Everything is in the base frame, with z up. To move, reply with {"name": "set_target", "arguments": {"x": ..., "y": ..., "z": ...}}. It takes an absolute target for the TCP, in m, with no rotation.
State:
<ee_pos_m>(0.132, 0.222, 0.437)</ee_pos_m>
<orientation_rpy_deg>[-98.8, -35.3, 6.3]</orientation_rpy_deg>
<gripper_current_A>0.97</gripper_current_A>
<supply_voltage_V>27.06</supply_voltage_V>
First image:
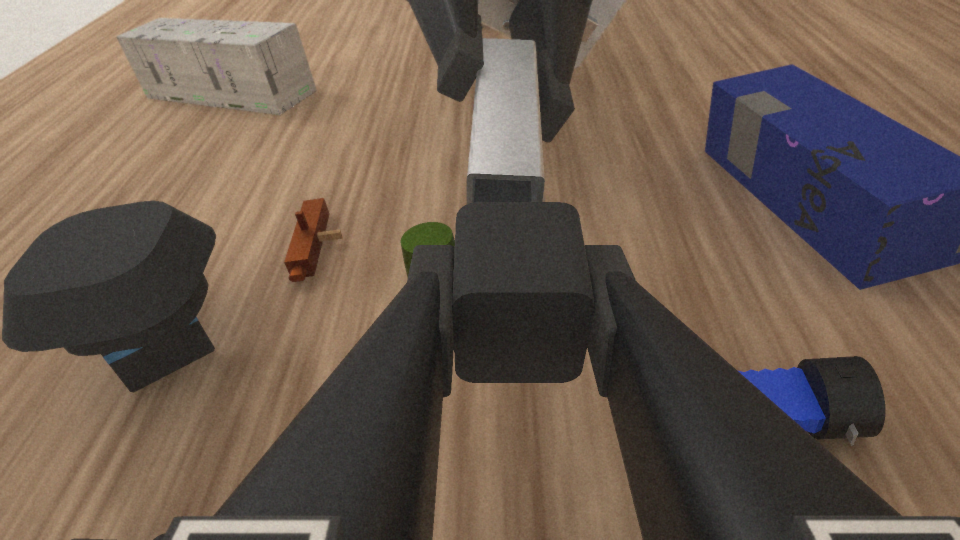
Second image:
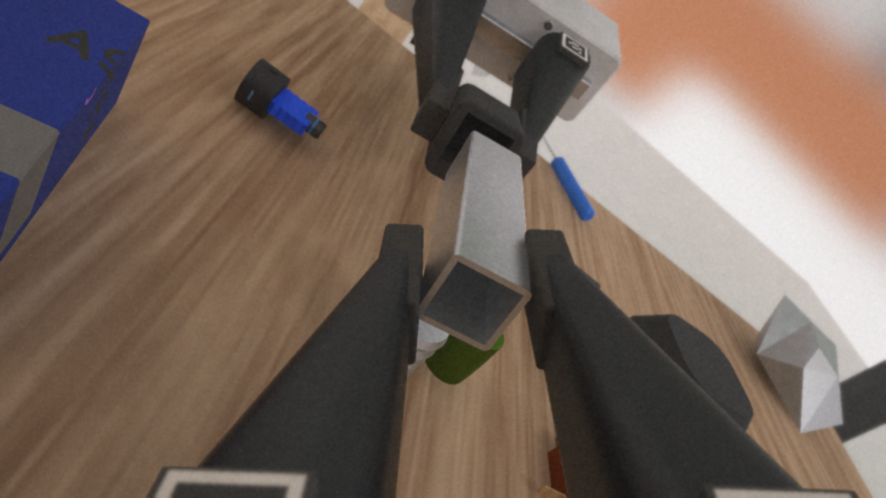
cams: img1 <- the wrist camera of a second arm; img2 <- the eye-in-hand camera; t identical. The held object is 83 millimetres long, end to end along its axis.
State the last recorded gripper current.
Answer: 0.97 A

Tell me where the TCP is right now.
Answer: (0.132, 0.222, 0.437)
